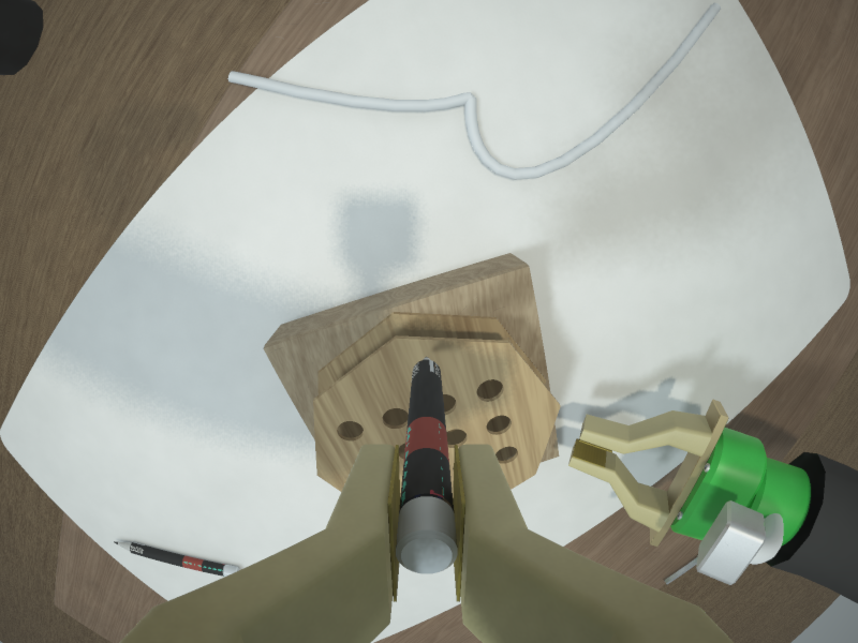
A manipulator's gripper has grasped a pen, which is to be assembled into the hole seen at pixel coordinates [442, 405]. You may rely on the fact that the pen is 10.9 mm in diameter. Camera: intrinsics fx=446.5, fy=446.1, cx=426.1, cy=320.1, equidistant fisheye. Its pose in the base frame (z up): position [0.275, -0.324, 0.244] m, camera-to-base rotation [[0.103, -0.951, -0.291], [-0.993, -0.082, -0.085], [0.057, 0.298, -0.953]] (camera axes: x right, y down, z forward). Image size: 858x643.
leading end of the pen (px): [426, 357]
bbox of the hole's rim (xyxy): [429, 394, 456, 415]
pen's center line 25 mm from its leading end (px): [426, 376]
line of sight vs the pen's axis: 16.5°
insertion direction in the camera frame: [-0.11, -0.46, 0.88]
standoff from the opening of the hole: 5.6 mm
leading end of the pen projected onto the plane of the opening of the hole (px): [425, 350]
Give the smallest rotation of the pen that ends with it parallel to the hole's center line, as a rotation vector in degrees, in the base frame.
[8, -15, 0]
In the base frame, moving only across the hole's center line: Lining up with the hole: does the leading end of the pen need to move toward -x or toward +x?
-x
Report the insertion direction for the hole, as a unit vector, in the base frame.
[0.17, 0.07, -0.98]
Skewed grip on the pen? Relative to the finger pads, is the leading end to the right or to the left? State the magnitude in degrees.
0.0°
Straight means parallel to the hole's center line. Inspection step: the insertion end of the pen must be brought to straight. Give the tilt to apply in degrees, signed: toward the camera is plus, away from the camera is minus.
16.9°
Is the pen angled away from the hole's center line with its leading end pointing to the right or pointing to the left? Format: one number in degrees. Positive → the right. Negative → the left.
3.1
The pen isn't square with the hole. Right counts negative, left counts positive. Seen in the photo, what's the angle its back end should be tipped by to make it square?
-3.1°
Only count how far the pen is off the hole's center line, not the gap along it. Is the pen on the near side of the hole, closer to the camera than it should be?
Yes
